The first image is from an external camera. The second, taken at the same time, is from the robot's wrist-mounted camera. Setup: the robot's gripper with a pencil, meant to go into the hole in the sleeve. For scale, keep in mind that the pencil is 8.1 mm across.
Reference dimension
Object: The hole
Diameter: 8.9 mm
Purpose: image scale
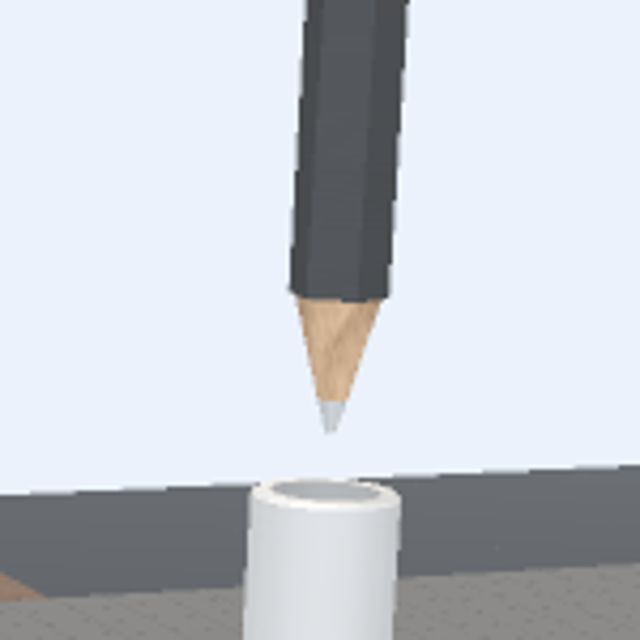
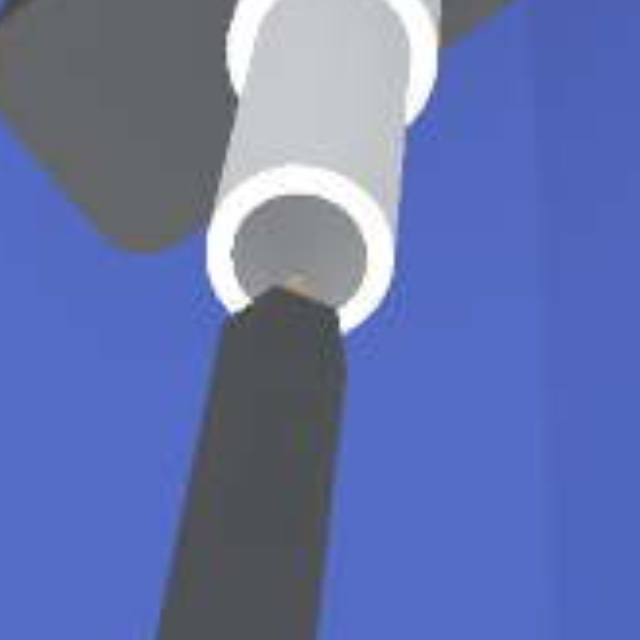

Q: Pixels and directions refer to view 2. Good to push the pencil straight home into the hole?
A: Yes. It's lined up and straight, so slide it straight in.
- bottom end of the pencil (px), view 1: [330, 432]
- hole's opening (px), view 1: [326, 490]
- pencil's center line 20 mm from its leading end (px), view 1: [345, 178]
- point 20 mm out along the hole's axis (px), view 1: [341, 239]
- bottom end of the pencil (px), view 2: [295, 282]
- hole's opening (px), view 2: [299, 257]
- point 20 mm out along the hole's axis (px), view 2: [280, 374]
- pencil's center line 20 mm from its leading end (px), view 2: [275, 405]
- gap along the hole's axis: 4.7 mm
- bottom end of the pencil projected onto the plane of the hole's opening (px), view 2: [299, 256]
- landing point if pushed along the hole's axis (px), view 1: [326, 490]
